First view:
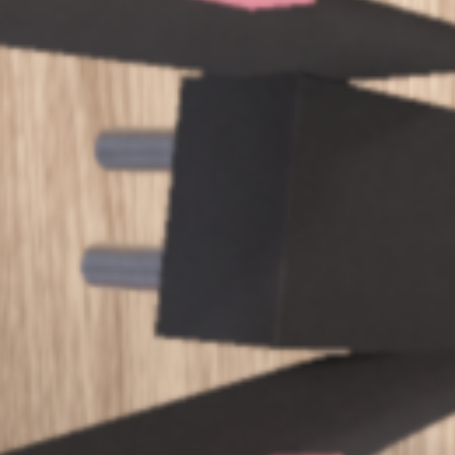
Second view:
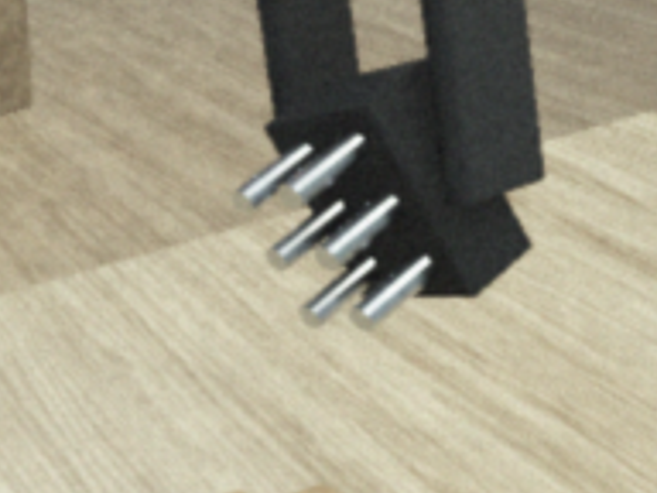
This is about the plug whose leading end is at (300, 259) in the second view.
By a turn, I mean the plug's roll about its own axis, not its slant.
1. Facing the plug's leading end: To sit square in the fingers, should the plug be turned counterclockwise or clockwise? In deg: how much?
Clockwise, 8 deg
